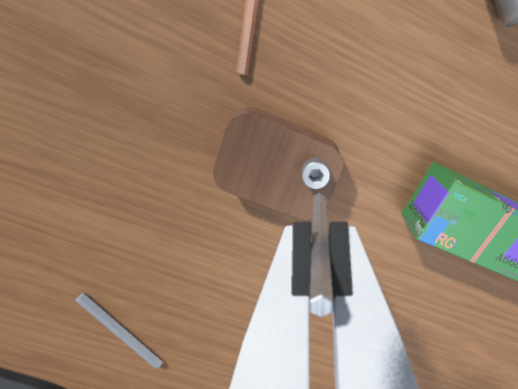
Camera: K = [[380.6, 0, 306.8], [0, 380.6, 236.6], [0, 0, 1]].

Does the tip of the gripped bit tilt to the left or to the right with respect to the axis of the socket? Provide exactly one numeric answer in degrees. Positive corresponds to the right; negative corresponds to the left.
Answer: +2.1
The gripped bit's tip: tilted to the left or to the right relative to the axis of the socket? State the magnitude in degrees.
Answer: right, 2.1°
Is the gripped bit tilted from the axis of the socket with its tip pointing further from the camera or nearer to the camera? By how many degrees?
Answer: further, 6.5°
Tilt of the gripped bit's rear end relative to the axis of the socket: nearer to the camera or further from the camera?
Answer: nearer
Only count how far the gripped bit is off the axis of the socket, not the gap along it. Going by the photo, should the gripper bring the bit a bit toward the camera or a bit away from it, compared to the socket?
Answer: A bit toward the camera, 2.1 mm.
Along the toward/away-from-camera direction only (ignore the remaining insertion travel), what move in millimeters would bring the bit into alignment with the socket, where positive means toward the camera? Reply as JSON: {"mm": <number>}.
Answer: {"mm": 2.1}
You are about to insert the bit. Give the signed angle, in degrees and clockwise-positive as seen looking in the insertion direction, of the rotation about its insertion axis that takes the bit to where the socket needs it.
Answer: +22.1°
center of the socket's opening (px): (316, 176)
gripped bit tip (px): (319, 199)
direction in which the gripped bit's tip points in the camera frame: [0.02, -0.37, 0.93]
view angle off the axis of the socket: 18.9°
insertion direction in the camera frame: [-0.03, -0.46, 0.88]
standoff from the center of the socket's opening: 23.3 mm
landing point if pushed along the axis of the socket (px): (316, 180)
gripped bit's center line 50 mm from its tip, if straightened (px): (328, 262)
